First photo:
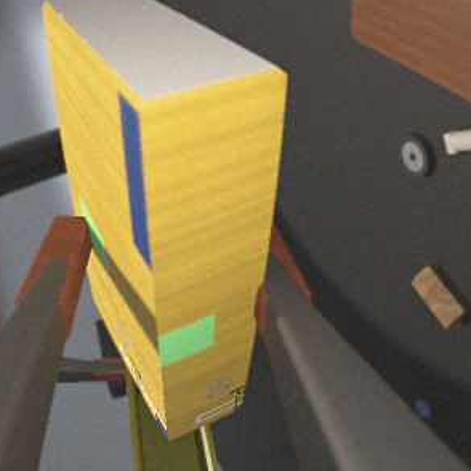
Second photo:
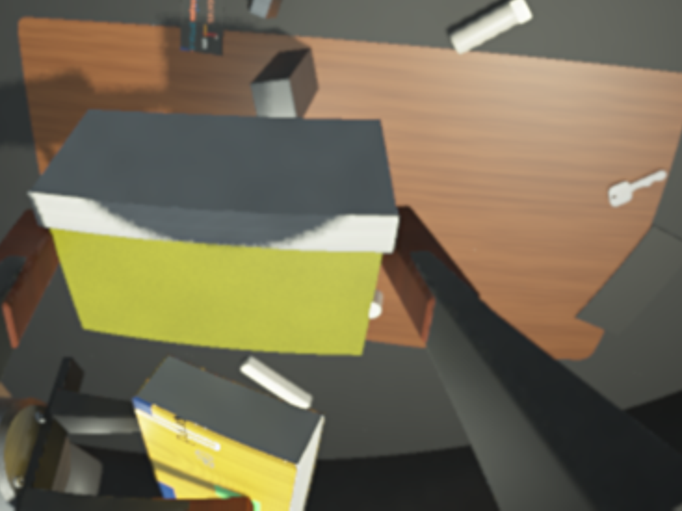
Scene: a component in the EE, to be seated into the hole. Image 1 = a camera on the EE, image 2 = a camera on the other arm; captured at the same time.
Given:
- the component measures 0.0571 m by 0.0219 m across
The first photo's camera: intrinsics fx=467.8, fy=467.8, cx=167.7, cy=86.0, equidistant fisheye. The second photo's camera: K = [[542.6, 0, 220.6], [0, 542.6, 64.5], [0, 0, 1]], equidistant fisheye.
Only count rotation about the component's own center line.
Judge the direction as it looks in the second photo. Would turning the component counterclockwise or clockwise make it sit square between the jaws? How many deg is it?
counterclockwise, 24°
